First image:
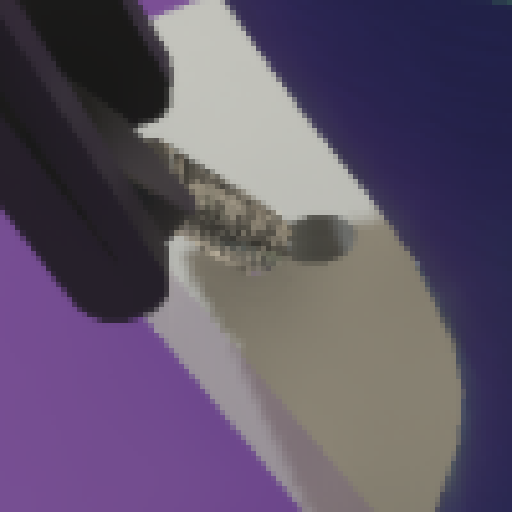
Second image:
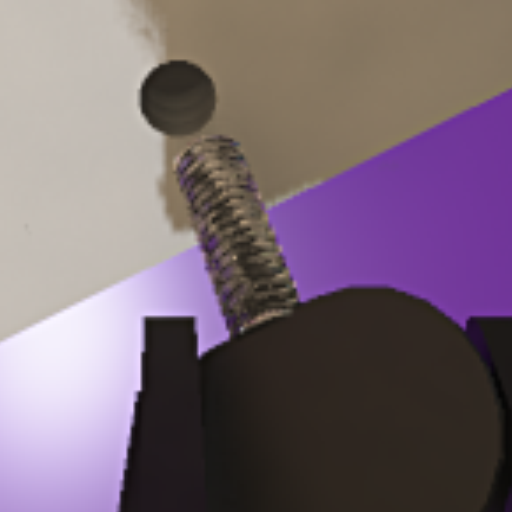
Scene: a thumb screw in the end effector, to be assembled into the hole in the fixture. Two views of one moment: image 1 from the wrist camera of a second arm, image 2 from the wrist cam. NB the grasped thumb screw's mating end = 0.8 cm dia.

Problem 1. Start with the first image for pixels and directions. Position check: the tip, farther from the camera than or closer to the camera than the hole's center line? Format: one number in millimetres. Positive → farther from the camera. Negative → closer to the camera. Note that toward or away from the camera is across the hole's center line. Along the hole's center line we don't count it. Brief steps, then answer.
The first image: tip at [266, 246], hole at [318, 238]
The second image: tip at [206, 156], hole at [177, 98]
Let g be the gap along the axis, d the offset away from the first image's camera, and s the offset to the right in the first image
s ≈ -5.9 mm
In the first image it looks 0.1 mm out along the axis: 0.75 g + 0.66 d + 0.01 s = 0.1
In the second image it looks 2.6 mm across the axis (right is positive): -1.0 d = 2.6
Solving: g = 2.5 mm, d = -2.6 mm
Final answer: -2.6
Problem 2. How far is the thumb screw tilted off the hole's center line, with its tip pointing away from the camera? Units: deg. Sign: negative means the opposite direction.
+14
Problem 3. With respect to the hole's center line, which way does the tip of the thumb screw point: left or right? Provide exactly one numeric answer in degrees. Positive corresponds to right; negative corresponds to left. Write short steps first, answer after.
Tip at [266, 246]
20 mm back along its center line: [151, 176]
If it were straight, that would be at [242, 112]
The difference has a component of 99.8 px left
At about 9.55 px/mm, that's 99.8 / 9.55 = 10.5 mm
Its tail end leans asin(10.5 / 20) = 32° that way, so its tip points right
Final answer: +32
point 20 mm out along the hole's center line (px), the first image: [297, 107]
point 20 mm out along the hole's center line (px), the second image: [183, 166]
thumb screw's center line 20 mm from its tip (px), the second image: [266, 321]
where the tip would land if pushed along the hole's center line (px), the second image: [205, 148]
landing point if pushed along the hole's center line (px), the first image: [269, 262]
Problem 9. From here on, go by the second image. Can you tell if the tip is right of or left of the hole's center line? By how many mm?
2.5 mm right
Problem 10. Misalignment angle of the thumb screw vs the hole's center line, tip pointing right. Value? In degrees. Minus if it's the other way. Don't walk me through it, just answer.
-11
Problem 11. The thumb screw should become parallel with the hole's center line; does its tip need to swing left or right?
right
